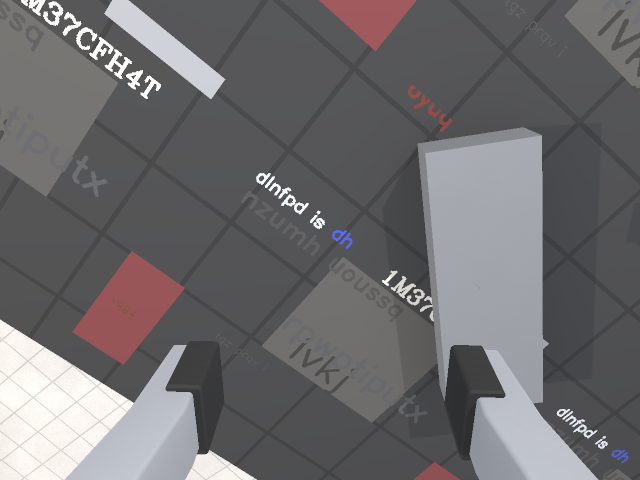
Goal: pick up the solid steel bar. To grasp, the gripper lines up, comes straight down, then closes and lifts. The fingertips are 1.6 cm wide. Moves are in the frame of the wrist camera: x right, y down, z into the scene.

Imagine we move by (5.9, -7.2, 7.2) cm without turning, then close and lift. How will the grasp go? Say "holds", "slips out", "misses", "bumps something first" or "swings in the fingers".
swings in the fingers
